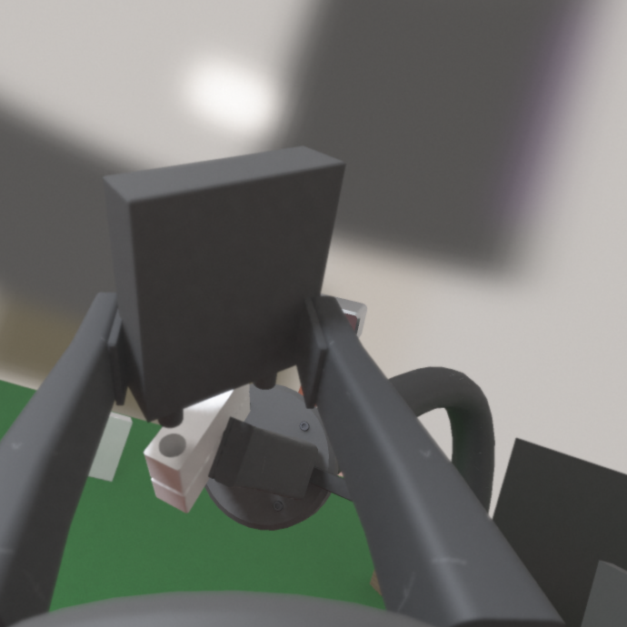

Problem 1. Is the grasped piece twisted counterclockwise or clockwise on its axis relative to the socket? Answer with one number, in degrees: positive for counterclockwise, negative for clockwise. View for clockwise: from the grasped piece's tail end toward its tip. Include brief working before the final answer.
Across its tip, its midline runs from [159, 423] to [273, 378]
Matched to the socket, that would run from [184, 446] to [247, 362]
So it's rolled about 32° clockwise
Final answer: -32
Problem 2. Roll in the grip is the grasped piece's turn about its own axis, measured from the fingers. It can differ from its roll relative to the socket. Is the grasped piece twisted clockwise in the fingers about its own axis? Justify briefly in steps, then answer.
Across its tip, its midline runs from [159, 423] to [273, 378]
Square in the fingers, that would run from [153, 399] to [284, 401]
So it's rolled about 29° counterclockwise
Final answer: no
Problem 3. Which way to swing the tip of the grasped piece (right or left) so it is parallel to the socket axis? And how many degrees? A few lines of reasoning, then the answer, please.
Tip at [219, 400]
50 mm back along its center line: [225, 267]
If it were straight, that would be at [206, 272]
The difference has a component of 19.4 px right
At about 3.81 px/mm, that's 19.4 / 3.81 = 5.1 mm
Its tail end leans asin(5.1 / 50) = 6° that way, so its tip points left
Final answer: right, 6°
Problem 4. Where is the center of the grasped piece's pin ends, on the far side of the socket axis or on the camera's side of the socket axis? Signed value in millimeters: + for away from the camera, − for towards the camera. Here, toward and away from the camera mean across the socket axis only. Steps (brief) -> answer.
Tip at [219, 400], socket at [200, 405]
Gap along the axis ≈ 5.6 mm
Pushed straight in, it lands at [220, 411]
Its miss has a component of 7.7 px towards the camera
Scale that way ≈ 2.33 px/mm
Offset = 7.7 / 2.33 = 3.3 mm
Final answer: -3.3
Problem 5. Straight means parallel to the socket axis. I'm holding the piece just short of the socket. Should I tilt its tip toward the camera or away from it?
Away from the camera.
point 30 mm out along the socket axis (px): [191, 340]
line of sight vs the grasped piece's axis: 43°
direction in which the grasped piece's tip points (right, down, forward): [-0.01, 0.82, 0.57]
